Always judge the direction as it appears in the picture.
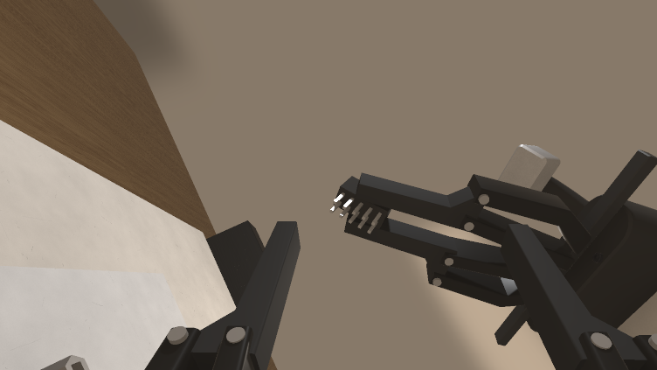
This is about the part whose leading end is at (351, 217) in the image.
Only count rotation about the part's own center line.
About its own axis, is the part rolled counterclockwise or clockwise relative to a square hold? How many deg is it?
4.5° clockwise
